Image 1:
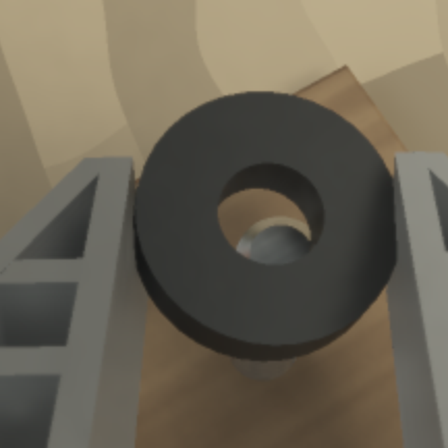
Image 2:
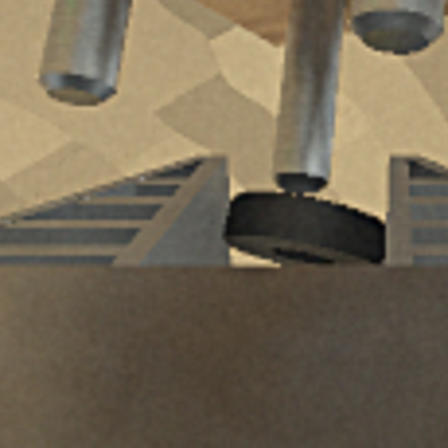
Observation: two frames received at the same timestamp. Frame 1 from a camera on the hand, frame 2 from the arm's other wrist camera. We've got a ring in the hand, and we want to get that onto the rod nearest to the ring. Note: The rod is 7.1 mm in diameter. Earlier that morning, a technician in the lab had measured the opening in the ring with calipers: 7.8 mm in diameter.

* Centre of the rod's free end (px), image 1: [281, 255]
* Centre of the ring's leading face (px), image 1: [260, 236]
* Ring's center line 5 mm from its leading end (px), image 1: [271, 213]
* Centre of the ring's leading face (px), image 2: [312, 214]
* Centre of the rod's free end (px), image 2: [299, 189]
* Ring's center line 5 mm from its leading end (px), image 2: [303, 256]
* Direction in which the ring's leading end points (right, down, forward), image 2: [0.18, -0.91, 0.37]
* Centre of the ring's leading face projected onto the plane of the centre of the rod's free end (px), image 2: [314, 191]
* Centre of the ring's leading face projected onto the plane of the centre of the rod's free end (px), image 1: [258, 248]

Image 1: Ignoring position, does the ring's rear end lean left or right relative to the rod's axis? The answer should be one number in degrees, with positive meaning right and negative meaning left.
7

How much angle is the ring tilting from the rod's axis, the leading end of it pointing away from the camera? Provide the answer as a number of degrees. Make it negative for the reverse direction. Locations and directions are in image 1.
-2

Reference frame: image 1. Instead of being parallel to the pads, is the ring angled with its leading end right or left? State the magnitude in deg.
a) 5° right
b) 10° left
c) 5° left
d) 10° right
b

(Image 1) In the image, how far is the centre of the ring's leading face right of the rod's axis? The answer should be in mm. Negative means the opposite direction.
-1.9
